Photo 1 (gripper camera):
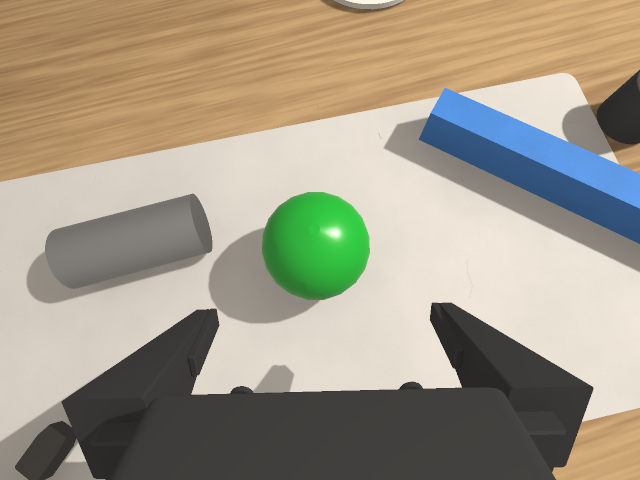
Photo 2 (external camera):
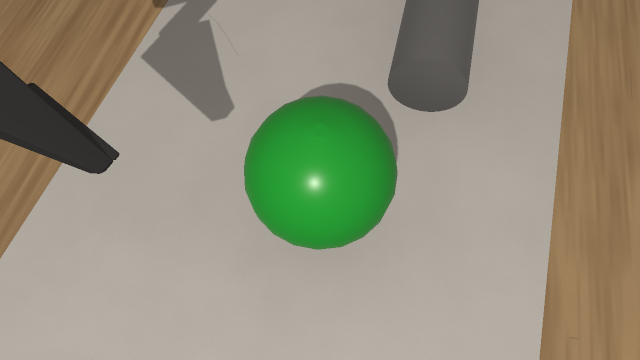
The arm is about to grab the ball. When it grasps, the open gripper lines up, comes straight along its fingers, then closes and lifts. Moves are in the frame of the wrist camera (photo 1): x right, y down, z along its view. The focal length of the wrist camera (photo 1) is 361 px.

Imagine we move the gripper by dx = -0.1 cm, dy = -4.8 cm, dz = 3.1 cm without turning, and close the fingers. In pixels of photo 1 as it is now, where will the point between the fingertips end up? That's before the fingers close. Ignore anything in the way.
(321, 191)

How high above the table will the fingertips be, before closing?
5.5 cm

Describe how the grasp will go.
The fingers miss it, and close on air.

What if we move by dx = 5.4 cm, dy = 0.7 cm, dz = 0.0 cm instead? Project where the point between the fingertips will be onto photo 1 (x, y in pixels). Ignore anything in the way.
(474, 332)

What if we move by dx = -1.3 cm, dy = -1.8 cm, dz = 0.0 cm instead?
(287, 263)

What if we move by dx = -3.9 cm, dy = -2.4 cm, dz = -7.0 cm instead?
(93, 254)

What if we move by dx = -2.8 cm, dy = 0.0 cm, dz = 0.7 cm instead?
(249, 310)
